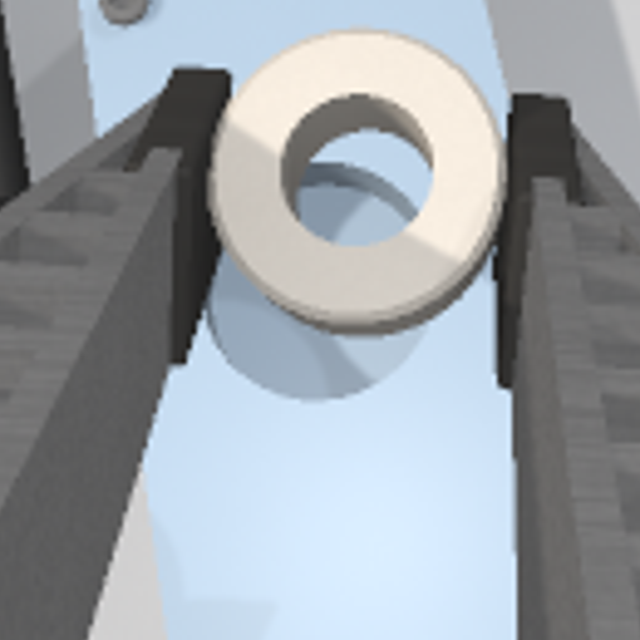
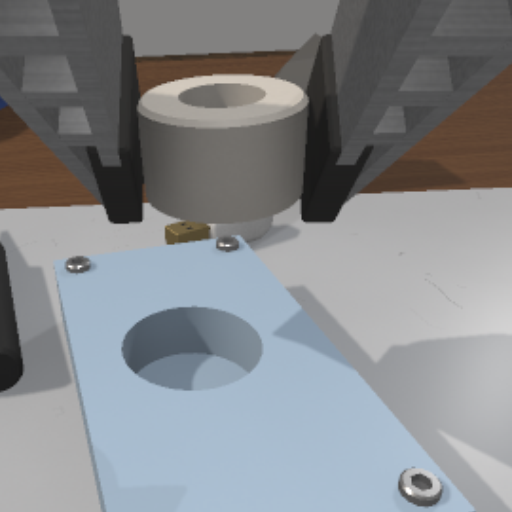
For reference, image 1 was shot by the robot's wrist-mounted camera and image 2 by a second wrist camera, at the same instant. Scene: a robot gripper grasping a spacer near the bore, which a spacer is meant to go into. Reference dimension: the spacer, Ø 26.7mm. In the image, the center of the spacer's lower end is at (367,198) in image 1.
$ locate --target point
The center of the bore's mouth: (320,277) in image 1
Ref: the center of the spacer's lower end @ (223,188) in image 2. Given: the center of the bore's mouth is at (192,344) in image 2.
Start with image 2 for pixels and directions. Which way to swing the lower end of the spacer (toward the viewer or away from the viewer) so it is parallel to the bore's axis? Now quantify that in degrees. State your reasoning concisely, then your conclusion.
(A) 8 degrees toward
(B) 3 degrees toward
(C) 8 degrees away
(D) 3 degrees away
Lower end at (223,188)
10 mm back along its center line: (222,129)
If it were straight, that would be at (225,128)
The difference has a component of 0.8 px toward the viewer
At about 1.73 px/mm, that's 0.8 / 1.73 = 0.5 mm
Its rear end leans asin(0.5 / 10) = 3° that way, so its lower end points away from the viewer
=> B

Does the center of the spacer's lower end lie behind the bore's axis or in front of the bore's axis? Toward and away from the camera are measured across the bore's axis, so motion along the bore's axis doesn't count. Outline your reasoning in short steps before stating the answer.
Lower end at (223,188), bore at (192,344)
Gap along the axis ≈ 30.9 mm
Pushed straight in, it lands at (219,335)
Its miss has a component of 9.4 px away from the viewer
Scale that way ≈ 2.93 px/mm
Offset = 9.4 / 2.93 = 3.2 mm
=> Behind

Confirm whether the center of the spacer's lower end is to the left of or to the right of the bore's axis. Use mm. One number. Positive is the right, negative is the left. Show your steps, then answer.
Lower end at (223,188), bore at (192,344)
Gap along the axis ≈ 30.9 mm
Pushed straight in, it lands at (219,335)
Its miss has a component of 27.2 px to the right
Scale that way ≈ 5.02 px/mm
Offset = 27.2 / 5.02 = 5.4 mm
=> +5.4

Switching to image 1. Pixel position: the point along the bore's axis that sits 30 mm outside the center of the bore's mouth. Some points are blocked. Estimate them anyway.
(308,227)

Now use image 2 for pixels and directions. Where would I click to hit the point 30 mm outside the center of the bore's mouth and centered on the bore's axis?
(191,199)

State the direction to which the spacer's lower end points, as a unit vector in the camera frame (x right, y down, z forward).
[0.05, 0.80, 0.60]

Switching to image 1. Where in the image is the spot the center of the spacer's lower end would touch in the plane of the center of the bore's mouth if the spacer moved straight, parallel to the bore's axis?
(369,255)

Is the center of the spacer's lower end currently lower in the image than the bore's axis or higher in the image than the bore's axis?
Higher

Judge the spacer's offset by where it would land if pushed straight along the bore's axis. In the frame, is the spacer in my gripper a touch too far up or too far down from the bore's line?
up
